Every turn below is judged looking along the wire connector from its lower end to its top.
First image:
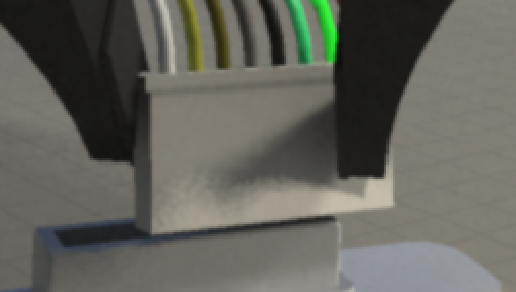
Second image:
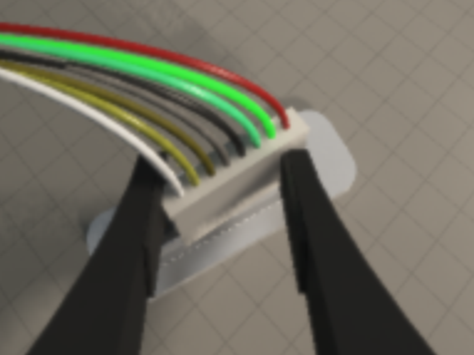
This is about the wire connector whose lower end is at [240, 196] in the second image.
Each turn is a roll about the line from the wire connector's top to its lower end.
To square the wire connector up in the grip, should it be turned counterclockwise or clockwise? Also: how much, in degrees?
counterclockwise, 31°
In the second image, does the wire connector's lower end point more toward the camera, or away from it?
away
